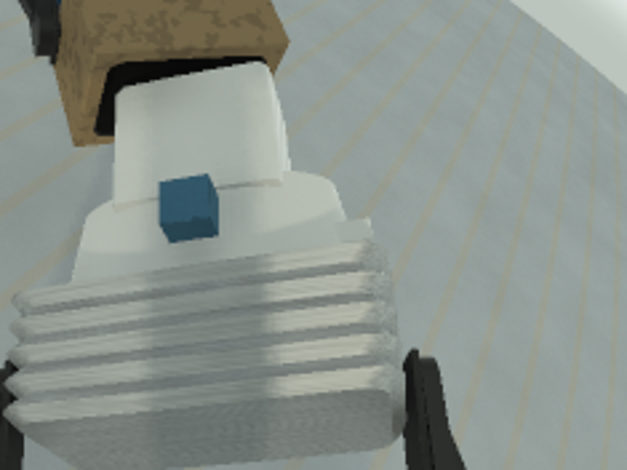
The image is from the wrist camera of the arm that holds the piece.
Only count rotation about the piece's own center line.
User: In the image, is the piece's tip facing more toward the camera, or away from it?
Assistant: away

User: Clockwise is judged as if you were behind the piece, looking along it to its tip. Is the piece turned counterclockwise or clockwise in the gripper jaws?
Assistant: counterclockwise

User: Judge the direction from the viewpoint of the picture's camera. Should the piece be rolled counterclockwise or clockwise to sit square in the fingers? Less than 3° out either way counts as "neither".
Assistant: clockwise
